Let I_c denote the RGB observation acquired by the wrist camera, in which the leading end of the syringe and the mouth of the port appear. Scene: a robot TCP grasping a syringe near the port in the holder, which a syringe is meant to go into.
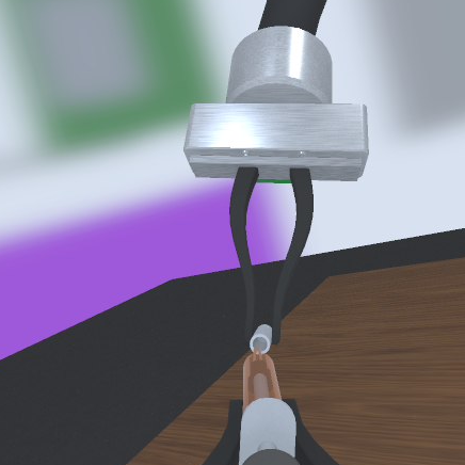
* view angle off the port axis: 13°
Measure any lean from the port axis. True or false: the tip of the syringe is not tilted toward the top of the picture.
False
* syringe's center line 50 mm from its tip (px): [261, 391]
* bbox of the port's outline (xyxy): [252, 336, 267, 351]
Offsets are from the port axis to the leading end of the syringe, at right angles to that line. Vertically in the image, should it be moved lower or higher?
Higher
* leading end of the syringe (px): [256, 350]
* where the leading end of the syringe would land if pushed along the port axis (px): [258, 347]
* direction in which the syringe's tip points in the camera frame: [-0.02, 0.03, 1.00]
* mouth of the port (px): [259, 344]
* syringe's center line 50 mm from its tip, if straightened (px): [242, 382]
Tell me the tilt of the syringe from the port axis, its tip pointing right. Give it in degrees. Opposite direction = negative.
-8
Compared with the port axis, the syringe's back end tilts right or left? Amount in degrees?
right, 8°
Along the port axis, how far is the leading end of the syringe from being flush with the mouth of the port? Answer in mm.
Hard to tell from nearly end-on: probably 0 to 18 mm. A side view would settle it.
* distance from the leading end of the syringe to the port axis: 1.9 mm
